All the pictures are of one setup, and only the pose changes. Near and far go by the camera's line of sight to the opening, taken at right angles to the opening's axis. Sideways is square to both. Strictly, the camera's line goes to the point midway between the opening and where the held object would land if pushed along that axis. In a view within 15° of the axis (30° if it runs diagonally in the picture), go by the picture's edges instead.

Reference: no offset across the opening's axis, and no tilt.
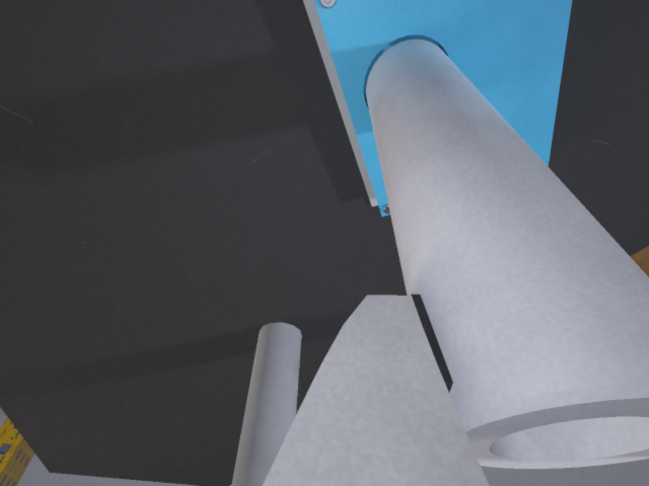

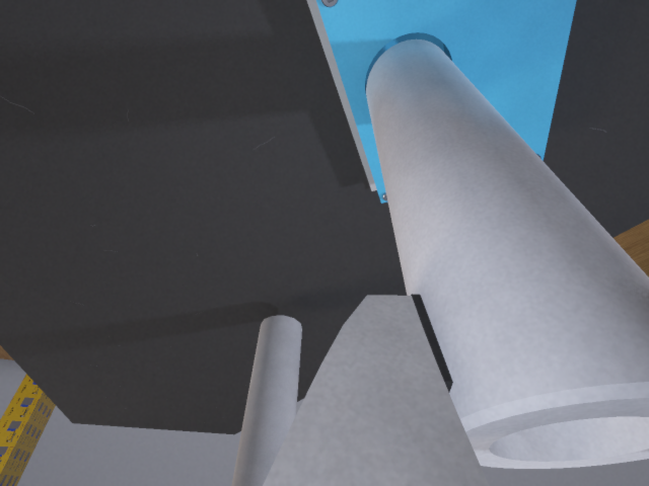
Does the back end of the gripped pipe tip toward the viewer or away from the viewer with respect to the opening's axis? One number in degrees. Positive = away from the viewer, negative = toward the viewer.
-6.4
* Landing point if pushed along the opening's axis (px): (406, 82)
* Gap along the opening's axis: 5 mm

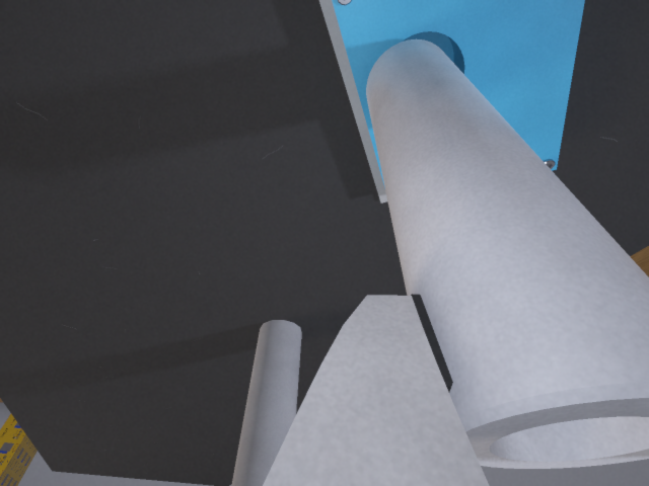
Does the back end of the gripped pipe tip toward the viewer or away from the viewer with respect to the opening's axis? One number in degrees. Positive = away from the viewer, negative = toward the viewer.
0.0
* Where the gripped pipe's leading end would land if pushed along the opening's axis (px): (405, 83)
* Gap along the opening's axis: 6 mm

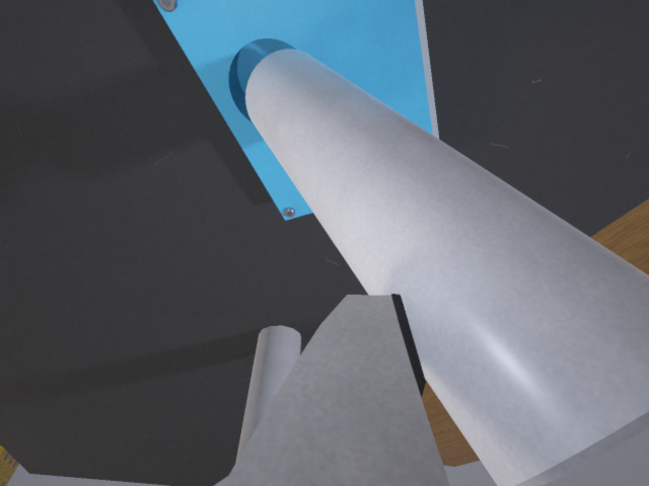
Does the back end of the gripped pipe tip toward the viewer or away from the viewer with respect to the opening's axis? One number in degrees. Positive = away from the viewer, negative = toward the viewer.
-10.9
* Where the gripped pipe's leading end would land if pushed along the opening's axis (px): (291, 90)
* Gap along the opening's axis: 10 mm

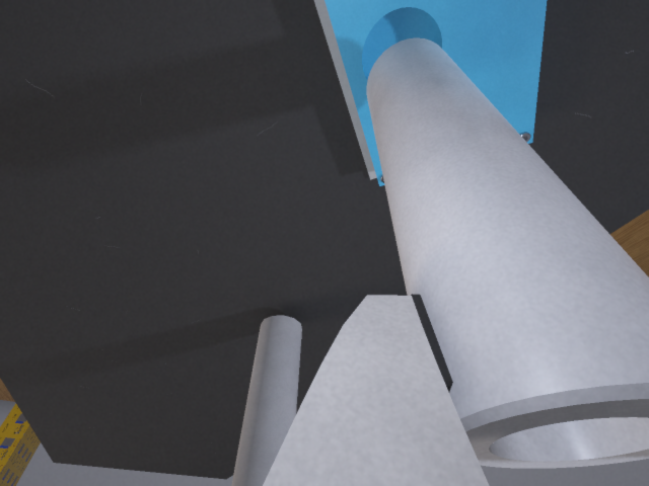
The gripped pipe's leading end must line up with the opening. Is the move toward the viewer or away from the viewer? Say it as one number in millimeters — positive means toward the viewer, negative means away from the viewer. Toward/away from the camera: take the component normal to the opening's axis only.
4
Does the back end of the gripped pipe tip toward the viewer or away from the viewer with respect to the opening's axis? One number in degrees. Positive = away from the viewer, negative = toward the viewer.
0.1
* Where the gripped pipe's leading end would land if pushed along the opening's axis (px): (399, 67)
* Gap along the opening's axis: 28 mm

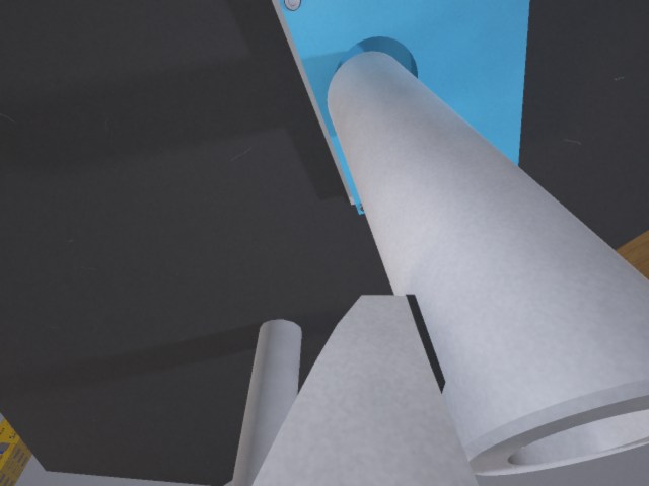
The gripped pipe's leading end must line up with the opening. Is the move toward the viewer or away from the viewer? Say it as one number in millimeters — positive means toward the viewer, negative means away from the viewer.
1
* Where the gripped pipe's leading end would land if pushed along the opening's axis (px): (366, 91)
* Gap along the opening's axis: 8 mm

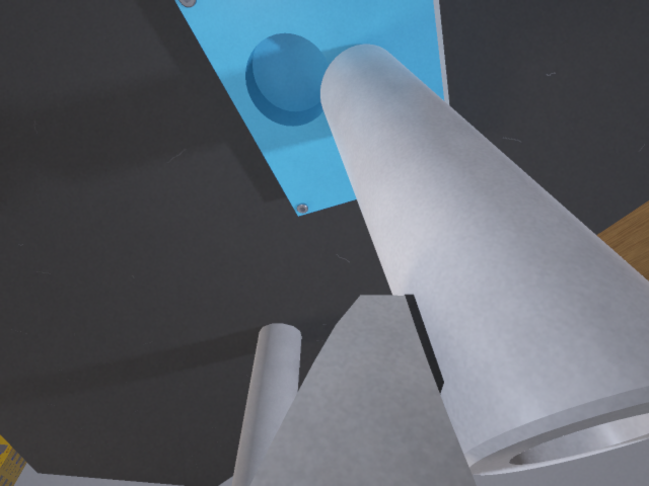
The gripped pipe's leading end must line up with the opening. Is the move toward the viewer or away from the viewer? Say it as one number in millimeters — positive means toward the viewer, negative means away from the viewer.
1
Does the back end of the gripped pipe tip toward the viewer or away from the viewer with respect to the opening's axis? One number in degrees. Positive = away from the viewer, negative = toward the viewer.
-1.2
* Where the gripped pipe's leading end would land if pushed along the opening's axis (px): (360, 89)
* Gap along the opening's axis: 3 mm

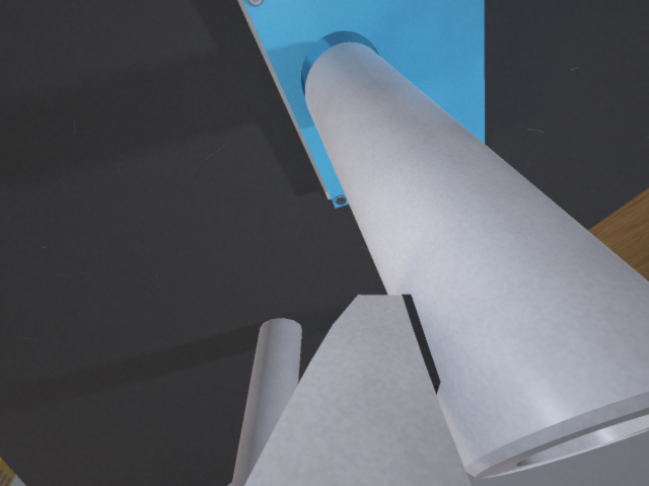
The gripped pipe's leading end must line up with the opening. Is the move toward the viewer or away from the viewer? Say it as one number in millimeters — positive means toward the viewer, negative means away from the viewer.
0
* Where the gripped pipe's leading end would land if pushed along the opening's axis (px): (343, 79)
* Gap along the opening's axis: 15 mm
